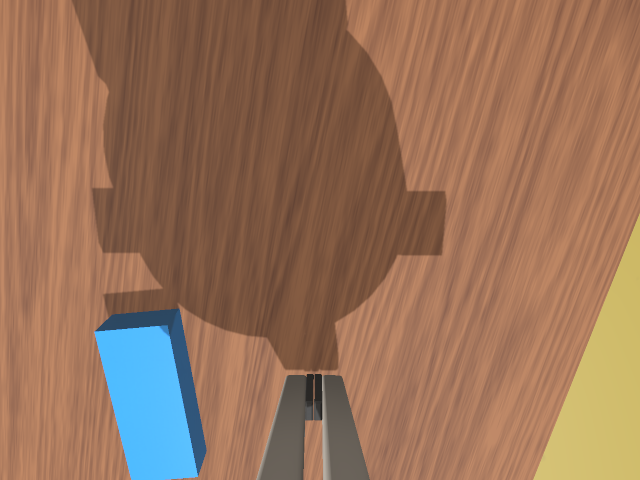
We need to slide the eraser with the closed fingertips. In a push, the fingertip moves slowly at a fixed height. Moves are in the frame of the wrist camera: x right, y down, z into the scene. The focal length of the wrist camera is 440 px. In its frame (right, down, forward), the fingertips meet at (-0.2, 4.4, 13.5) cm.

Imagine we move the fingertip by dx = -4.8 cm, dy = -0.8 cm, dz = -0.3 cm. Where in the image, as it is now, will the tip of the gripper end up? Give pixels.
(153, 358)

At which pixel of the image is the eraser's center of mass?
(155, 396)

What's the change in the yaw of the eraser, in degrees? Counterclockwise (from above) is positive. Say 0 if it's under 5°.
33
